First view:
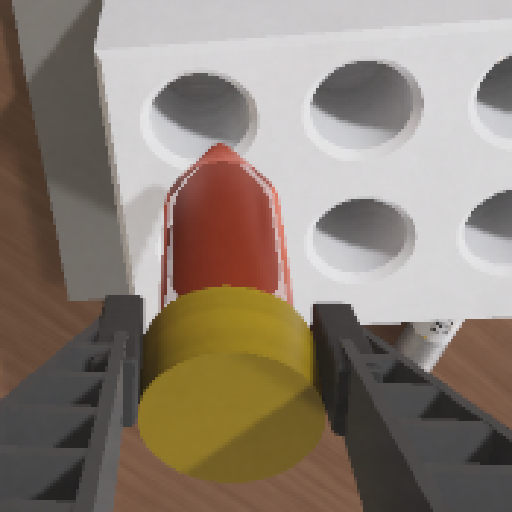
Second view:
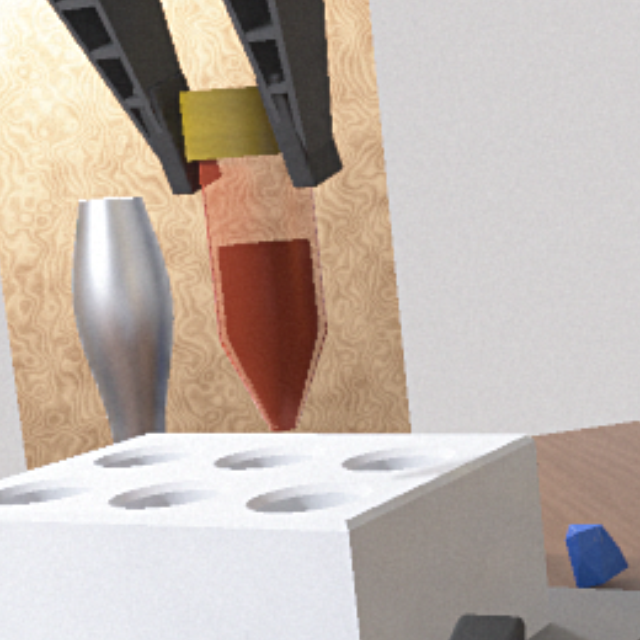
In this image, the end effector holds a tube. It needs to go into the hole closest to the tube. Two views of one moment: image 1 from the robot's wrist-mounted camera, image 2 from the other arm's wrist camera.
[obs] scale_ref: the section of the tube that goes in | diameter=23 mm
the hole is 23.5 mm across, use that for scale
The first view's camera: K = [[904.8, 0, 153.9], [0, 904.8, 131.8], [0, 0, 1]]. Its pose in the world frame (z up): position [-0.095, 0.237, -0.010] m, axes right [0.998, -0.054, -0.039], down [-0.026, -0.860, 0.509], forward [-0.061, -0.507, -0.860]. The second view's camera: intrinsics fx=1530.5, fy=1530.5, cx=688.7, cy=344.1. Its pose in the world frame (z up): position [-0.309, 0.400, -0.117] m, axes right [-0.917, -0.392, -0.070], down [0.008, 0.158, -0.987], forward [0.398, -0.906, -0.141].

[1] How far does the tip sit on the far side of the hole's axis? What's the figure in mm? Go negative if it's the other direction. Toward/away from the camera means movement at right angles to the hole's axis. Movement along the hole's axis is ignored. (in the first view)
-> -0.5
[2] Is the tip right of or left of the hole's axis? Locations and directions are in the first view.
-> right
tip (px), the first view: (219, 154)
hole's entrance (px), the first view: (199, 122)
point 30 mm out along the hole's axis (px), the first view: (200, 195)
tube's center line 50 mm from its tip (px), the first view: (226, 311)
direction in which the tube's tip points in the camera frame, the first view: [0.04, -0.51, 0.86]
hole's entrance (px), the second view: (309, 496)
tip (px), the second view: (284, 428)
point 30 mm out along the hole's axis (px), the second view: (294, 362)
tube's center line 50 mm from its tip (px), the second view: (259, 201)
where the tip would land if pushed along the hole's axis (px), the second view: (291, 496)
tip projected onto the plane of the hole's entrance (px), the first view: (218, 119)
